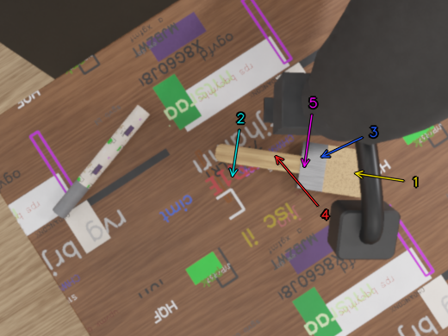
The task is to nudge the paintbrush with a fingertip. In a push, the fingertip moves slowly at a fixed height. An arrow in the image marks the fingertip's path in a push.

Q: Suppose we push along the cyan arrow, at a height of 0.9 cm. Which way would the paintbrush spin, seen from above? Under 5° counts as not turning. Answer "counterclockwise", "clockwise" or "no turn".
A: counterclockwise

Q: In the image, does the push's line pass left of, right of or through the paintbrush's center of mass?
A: Left of it

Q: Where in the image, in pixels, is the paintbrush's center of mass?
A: (305, 165)

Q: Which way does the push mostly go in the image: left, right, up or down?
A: down

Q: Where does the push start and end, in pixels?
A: From (239, 129) to (232, 176)
